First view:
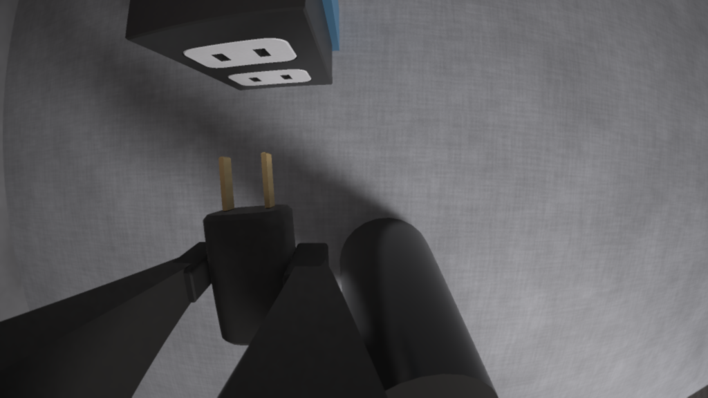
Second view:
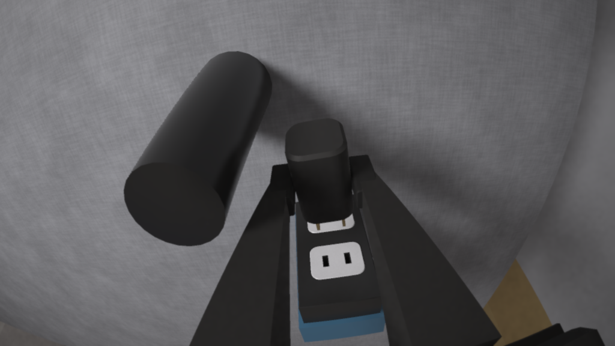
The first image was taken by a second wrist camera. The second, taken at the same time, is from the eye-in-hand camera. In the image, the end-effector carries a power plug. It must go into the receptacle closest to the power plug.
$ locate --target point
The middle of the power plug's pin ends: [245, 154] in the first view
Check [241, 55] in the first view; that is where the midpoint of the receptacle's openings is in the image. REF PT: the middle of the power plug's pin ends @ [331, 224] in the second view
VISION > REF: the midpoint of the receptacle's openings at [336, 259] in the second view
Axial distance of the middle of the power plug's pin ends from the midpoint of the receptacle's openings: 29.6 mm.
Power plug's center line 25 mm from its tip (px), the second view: [324, 188]
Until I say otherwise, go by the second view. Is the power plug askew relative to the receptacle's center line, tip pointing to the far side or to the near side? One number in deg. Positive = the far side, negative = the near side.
5
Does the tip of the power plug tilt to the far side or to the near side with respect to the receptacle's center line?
Far side
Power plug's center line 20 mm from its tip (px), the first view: [250, 224]
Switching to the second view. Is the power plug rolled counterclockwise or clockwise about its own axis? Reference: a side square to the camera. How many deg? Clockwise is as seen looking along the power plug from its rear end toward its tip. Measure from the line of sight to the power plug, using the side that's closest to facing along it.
3° clockwise
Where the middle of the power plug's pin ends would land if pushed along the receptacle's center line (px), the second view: [335, 259]
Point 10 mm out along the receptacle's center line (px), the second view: [335, 248]
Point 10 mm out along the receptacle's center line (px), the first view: [240, 87]
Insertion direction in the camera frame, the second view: [0.13, 0.80, 0.58]
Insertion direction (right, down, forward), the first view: [-0.02, -0.99, -0.17]
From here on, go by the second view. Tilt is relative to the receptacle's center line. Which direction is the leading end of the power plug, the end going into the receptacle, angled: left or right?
right
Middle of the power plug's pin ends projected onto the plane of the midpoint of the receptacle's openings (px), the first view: [244, 54]
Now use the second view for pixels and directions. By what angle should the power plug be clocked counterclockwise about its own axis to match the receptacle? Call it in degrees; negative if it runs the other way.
1
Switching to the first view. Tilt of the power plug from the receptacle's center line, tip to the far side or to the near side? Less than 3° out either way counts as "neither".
Far side
